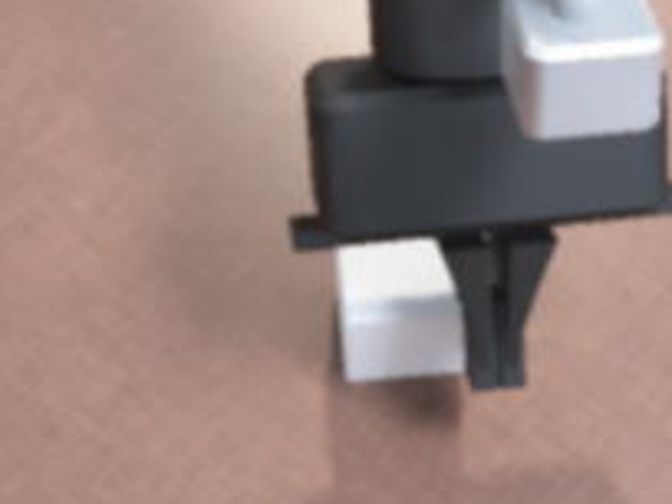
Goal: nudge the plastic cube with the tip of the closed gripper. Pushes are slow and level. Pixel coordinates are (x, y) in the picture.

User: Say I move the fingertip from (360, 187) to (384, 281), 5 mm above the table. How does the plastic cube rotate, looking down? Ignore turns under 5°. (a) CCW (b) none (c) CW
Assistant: b
